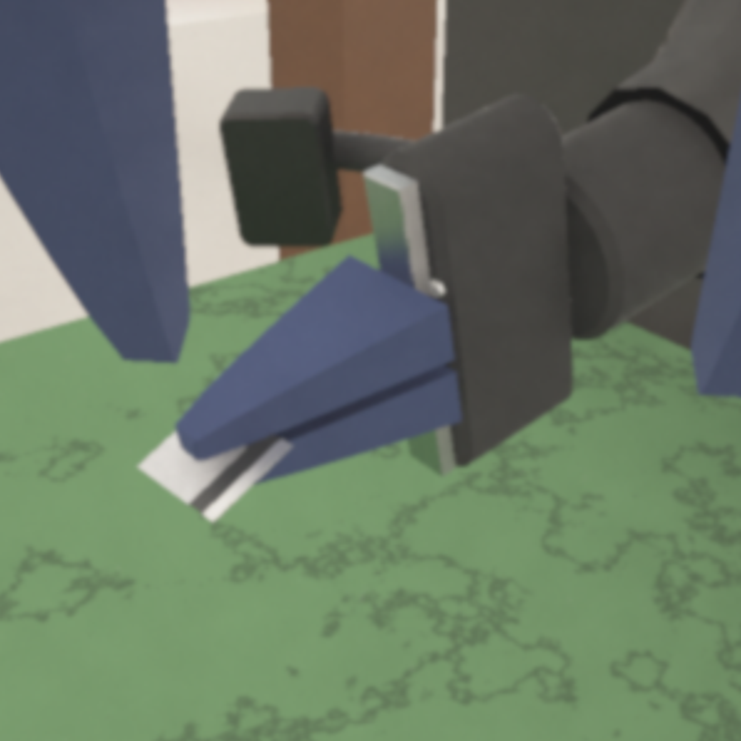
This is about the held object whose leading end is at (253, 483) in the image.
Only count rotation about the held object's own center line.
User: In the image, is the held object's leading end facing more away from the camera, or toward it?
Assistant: Toward
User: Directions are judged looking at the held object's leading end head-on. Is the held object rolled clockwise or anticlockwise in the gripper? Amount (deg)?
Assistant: Anticlockwise, 13°
